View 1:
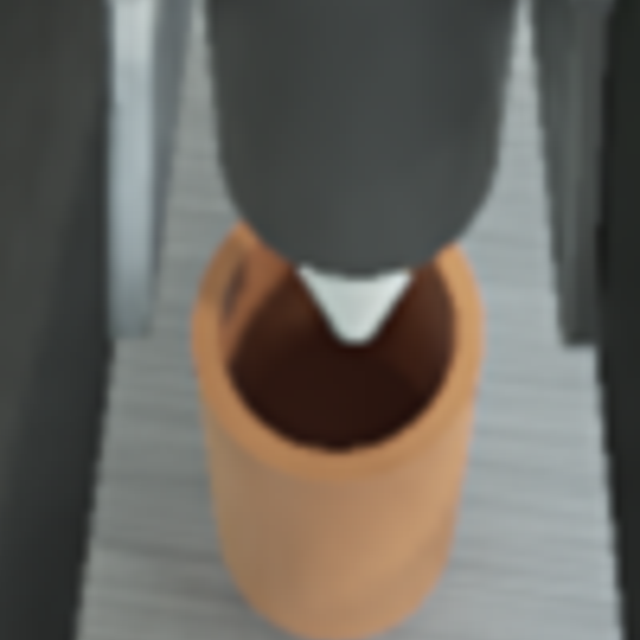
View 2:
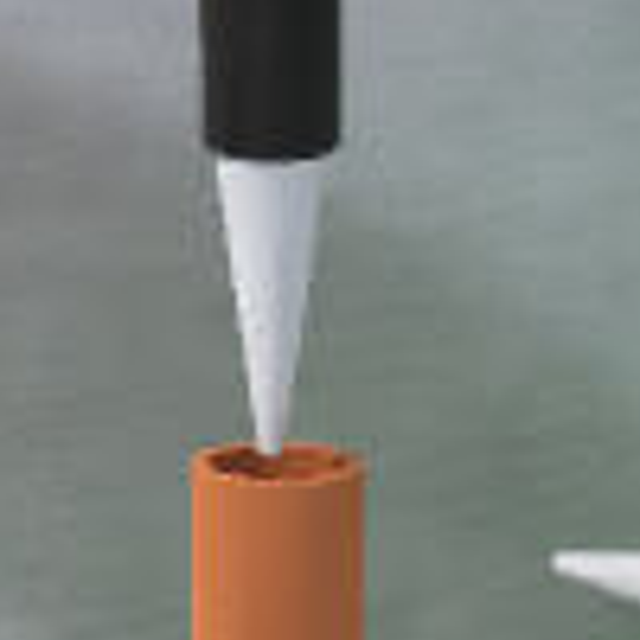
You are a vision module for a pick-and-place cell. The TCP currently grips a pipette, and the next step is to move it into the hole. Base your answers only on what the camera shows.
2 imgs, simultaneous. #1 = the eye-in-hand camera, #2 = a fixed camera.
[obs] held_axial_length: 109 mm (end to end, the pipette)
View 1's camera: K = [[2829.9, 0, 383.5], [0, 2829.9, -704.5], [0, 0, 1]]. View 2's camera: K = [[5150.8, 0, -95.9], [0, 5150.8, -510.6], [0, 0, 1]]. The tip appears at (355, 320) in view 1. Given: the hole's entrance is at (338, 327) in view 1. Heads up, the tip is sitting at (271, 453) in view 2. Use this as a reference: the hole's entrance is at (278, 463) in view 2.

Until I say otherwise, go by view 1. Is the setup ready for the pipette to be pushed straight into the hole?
Yes. It's lined up and straight, so push it straight in.
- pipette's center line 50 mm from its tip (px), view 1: (361, 4)
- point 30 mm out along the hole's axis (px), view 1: (339, 160)
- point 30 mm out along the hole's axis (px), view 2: (277, 173)
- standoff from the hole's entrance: 1.2 mm
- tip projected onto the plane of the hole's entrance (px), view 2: (271, 465)
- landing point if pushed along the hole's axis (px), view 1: (355, 326)
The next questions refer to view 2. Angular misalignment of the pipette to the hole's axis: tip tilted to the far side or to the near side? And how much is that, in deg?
0°
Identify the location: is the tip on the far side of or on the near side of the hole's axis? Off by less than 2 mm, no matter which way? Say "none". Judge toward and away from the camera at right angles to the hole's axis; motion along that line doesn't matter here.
none
